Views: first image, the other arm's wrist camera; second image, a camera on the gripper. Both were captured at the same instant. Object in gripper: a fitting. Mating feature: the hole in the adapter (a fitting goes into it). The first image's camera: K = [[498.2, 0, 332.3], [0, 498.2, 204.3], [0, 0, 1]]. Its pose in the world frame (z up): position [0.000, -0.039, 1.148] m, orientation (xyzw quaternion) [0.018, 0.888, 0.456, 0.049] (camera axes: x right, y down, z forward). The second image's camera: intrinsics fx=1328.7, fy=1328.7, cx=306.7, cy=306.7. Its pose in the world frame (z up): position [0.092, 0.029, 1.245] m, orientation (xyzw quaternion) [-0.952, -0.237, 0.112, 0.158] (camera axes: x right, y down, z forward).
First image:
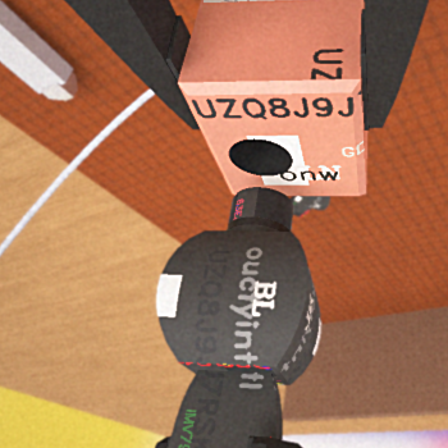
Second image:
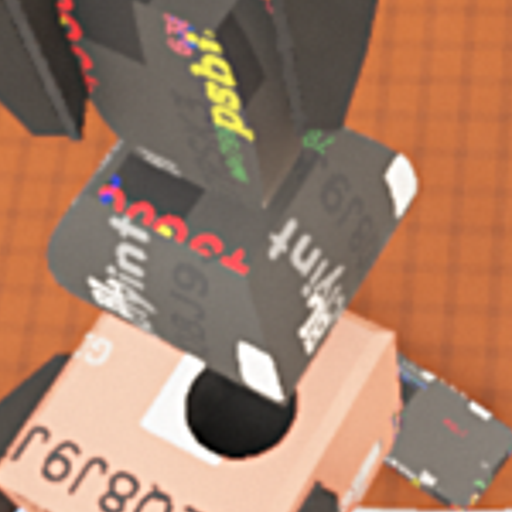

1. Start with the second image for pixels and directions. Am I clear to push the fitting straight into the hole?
Not yet. Move the fitting 6.7 mm to the left and 5.9 mm nearer to the camera. Then slide it straight in.
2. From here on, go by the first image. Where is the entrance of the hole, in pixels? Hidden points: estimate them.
(260,158)
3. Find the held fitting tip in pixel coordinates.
(263,202)
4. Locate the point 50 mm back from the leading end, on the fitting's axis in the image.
(234,395)
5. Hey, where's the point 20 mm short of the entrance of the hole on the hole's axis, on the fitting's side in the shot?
(250,224)
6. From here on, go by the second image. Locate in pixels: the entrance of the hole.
(240,404)
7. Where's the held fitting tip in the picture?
(264,331)
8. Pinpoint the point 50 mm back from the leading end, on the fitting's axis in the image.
(206,139)
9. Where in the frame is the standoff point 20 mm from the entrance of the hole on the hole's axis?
(218,348)
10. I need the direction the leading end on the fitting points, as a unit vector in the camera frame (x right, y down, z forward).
[0.10, 0.43, 0.90]
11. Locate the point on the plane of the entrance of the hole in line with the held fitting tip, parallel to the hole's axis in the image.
(271,354)
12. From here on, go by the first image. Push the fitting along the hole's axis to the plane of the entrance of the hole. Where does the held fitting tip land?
(267,176)
